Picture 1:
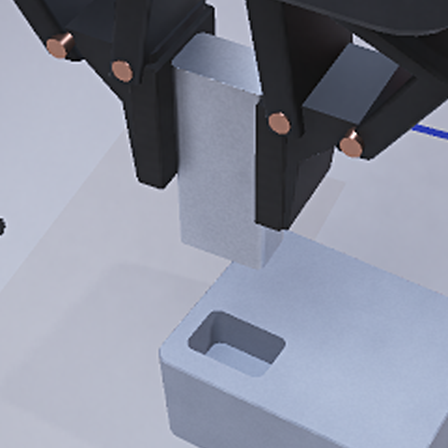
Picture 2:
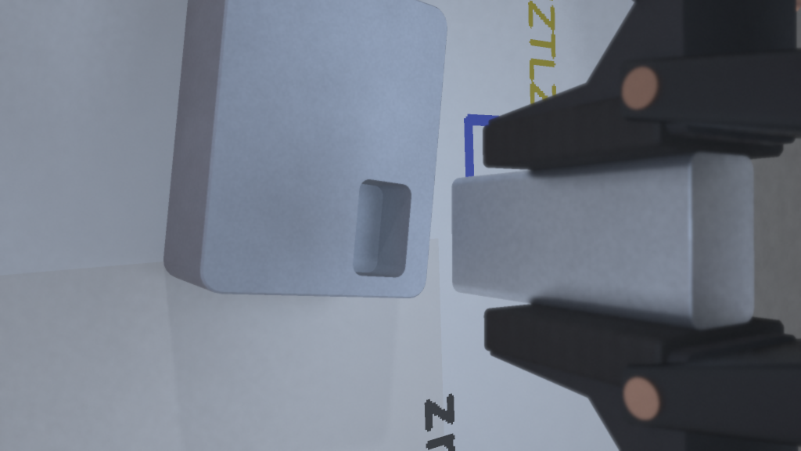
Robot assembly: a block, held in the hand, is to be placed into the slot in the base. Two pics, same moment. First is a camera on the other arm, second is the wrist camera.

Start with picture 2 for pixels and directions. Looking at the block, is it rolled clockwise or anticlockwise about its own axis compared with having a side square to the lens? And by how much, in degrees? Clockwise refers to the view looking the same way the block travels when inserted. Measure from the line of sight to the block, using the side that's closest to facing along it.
Anticlockwise, 2°
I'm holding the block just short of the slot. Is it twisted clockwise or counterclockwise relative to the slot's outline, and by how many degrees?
Counterclockwise, 5 degrees.
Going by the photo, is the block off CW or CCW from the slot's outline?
It's off 5° CCW.
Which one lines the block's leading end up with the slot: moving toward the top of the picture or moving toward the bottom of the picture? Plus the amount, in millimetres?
0.0 mm
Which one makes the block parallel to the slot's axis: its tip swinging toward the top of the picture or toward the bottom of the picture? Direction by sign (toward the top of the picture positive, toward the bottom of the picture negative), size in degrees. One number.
1
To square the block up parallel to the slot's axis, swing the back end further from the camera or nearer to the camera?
Further
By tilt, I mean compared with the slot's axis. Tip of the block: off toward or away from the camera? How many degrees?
Away, 2°
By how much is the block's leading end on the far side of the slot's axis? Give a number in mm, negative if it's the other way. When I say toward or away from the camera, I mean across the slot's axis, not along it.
-1.2
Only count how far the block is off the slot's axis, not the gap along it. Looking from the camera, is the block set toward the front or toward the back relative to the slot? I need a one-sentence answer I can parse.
It is set toward the front.
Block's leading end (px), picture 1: (232, 238)
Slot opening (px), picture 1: (236, 343)
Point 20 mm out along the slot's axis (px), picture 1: (232, 291)
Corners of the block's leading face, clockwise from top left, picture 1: (204, 206), (286, 235), (261, 271), (177, 241)
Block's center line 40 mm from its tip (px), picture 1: (231, 99)
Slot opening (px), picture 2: (383, 229)
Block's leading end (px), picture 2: (480, 234)
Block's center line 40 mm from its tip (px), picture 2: (661, 238)
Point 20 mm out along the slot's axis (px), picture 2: (431, 232)
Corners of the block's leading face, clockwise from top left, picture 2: (451, 177), (506, 179), (507, 288), (452, 293)
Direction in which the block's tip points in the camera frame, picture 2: [-0.52, 0.00, 0.86]
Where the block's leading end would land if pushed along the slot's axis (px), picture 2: (378, 228)
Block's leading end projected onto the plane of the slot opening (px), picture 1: (238, 340)
